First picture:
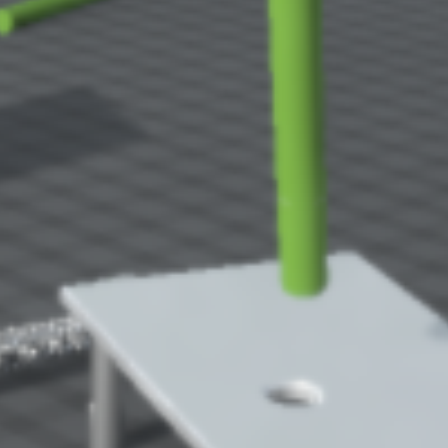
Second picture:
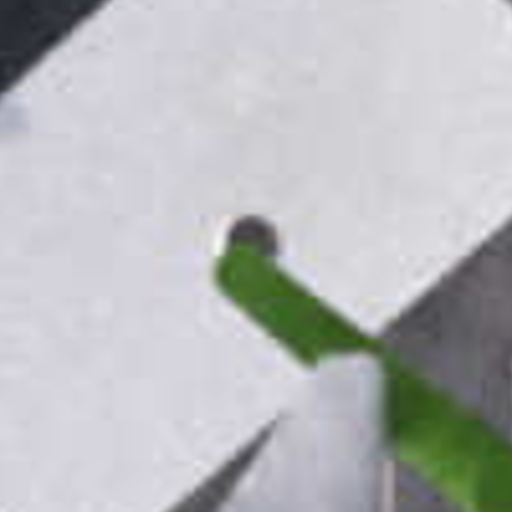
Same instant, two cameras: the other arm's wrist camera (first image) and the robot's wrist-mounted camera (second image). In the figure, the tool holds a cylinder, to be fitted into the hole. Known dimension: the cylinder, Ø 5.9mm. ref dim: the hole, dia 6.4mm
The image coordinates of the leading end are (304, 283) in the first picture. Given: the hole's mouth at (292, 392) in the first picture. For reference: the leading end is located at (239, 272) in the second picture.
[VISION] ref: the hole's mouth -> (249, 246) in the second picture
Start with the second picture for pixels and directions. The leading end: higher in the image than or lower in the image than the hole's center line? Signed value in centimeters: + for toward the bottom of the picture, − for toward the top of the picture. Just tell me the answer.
-0.1

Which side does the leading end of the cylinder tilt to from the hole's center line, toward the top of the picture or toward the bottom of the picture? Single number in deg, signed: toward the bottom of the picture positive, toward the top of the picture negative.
1
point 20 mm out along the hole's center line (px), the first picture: (301, 244)
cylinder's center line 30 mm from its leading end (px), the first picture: (298, 83)
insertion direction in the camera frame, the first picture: [-0.04, 0.95, 0.32]
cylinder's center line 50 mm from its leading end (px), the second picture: (402, 405)
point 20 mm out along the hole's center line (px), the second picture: (236, 291)
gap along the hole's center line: 1.5 cm
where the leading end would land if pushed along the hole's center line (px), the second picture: (249, 239)
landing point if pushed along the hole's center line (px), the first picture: (298, 393)

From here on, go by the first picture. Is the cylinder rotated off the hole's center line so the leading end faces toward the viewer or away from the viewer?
away

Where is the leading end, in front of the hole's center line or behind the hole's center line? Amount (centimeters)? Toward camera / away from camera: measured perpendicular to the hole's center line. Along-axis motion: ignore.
0.0 cm
